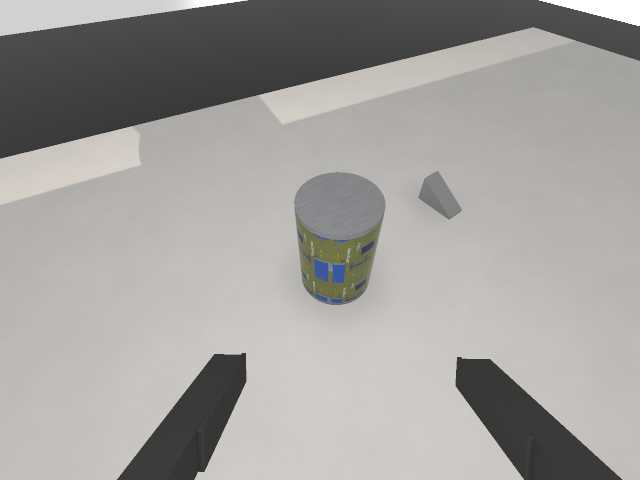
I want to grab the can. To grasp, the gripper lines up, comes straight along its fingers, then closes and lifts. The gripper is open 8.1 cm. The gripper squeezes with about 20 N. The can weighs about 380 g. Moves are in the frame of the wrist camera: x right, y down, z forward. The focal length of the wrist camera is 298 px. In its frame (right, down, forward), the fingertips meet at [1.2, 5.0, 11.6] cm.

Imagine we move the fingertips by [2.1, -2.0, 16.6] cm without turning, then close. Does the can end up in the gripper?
No
